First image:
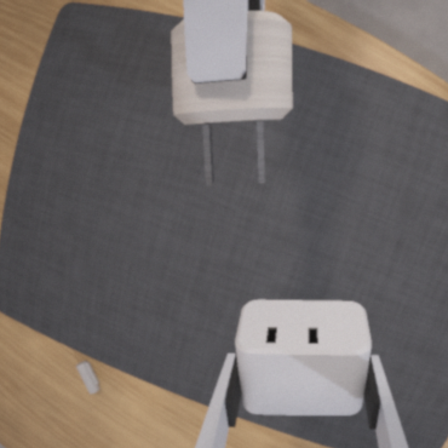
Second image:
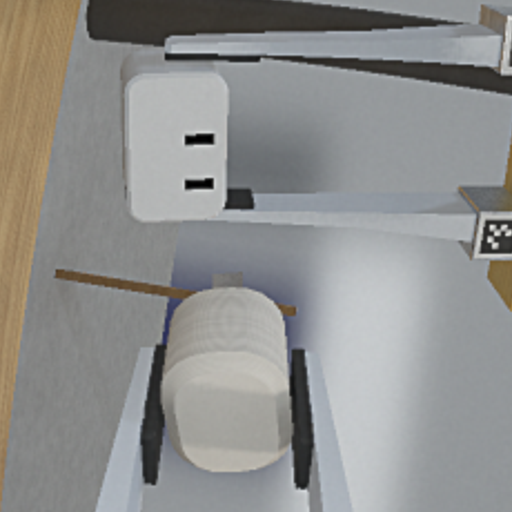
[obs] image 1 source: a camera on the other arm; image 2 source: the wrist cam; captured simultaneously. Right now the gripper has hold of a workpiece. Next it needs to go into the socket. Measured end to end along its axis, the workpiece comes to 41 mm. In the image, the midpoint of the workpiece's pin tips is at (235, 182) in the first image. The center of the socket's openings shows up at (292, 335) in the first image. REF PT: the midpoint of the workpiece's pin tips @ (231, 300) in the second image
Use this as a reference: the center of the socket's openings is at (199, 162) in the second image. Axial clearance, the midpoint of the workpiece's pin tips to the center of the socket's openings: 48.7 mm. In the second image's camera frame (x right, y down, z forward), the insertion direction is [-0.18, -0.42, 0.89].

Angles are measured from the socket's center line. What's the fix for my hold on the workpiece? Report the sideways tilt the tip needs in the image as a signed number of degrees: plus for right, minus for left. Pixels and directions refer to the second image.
-11°
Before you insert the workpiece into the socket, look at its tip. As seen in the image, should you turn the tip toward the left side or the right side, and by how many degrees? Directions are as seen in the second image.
The left side, 11 degrees
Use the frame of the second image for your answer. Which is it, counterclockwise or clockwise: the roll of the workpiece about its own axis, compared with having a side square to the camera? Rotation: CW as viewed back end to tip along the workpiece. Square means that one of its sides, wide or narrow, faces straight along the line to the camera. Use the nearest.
Counterclockwise
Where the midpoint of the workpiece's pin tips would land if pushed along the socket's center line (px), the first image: (247, 335)
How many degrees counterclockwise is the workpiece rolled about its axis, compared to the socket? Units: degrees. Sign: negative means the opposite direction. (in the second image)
8
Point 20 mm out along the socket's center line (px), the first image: (292, 280)
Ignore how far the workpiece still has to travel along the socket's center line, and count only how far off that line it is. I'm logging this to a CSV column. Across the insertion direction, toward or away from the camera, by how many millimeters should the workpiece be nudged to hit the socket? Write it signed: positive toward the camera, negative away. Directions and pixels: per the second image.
13.4
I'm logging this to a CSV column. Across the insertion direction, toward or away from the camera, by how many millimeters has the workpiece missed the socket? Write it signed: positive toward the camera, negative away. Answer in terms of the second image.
-13.4
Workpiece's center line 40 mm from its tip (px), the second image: (227, 422)
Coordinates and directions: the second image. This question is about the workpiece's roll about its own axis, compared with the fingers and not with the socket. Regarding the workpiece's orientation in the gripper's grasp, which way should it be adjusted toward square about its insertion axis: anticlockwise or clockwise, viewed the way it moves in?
Clockwise
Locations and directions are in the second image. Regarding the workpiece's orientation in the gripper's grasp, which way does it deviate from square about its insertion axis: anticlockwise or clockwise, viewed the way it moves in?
Anticlockwise
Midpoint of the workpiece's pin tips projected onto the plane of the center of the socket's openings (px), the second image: (201, 209)
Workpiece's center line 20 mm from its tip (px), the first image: (232, 102)
